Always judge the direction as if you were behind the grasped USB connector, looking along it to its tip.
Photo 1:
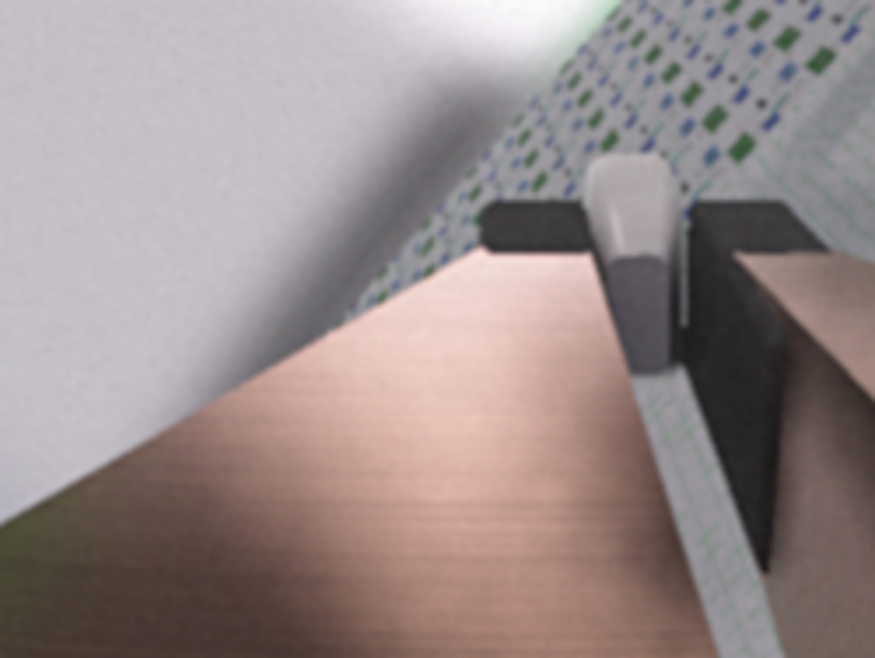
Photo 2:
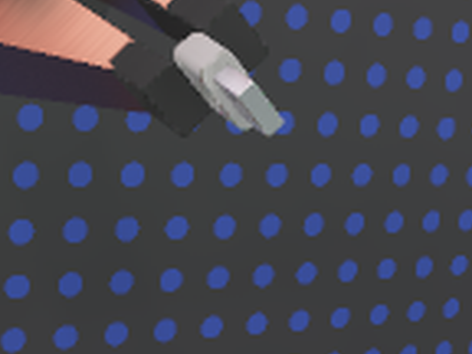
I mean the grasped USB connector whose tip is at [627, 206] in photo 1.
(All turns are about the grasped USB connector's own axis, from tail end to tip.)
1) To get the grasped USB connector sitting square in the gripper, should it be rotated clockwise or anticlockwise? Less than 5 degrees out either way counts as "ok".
ok

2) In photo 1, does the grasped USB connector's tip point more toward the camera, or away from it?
away

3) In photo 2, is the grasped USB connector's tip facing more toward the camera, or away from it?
toward
